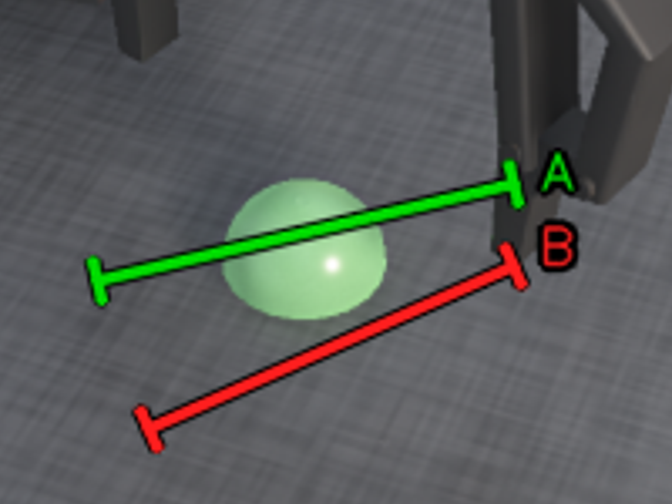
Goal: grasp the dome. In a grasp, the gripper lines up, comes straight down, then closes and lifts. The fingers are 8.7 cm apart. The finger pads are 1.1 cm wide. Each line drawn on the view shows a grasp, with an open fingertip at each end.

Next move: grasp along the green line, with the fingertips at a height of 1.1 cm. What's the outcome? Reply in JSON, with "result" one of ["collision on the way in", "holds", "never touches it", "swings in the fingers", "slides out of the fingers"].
{"result": "slides out of the fingers"}
